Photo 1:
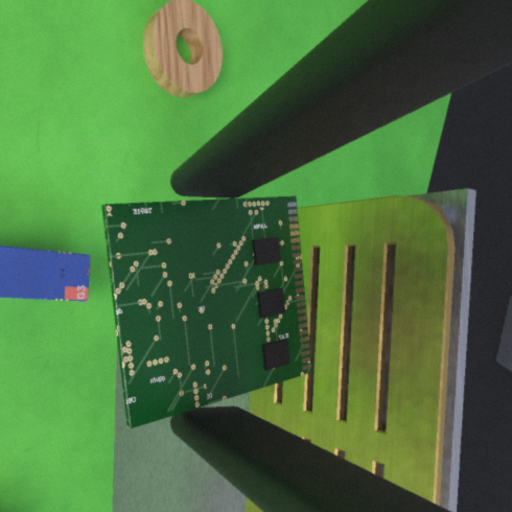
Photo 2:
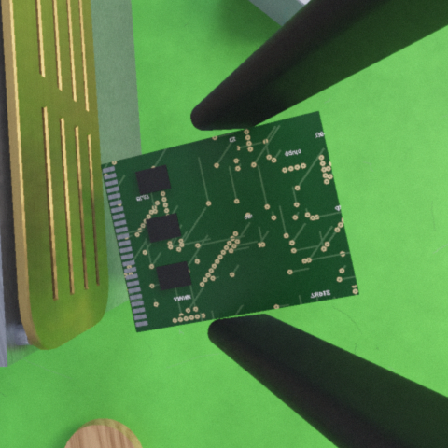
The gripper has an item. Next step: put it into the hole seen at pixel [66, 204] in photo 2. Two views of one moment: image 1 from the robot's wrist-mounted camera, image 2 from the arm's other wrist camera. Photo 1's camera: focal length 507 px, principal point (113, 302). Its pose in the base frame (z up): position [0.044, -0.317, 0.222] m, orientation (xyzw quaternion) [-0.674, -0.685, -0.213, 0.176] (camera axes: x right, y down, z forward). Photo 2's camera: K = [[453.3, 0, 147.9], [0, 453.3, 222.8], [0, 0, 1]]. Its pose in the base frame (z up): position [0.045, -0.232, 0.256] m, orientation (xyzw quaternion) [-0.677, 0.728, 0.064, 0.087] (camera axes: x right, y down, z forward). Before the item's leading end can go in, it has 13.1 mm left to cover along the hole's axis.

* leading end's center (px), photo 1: (302, 285)
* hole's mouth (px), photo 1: (346, 333)
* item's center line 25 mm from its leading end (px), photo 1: (238, 296)
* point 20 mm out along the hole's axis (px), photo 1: (300, 336)
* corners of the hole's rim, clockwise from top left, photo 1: (346, 245), (354, 245), (345, 421), (338, 419)
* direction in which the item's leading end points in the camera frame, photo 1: [0.85, -0.13, 0.51]
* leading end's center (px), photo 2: (118, 248)
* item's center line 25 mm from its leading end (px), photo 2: (202, 230)
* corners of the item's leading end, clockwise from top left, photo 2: (100, 166), (102, 167), (136, 329), (135, 330)
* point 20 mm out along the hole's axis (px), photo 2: (133, 198)
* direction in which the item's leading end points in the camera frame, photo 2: [-0.96, 0.21, 0.19]
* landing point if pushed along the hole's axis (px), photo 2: (76, 251)
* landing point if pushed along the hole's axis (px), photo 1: (331, 286)
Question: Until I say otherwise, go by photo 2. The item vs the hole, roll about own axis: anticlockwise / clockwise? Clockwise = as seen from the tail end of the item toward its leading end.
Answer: anticlockwise
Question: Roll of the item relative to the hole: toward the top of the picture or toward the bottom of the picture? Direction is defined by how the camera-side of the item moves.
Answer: down
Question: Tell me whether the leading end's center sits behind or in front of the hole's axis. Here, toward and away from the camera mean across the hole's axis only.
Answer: behind
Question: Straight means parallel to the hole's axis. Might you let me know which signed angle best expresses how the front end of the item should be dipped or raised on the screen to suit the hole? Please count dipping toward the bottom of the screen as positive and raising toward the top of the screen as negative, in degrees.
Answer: -7.7°
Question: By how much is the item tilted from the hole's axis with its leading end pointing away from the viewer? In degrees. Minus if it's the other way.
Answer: -1.2
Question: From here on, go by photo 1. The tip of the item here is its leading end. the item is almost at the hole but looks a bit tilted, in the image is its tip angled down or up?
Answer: its tip is angled up.
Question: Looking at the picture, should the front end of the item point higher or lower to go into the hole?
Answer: lower
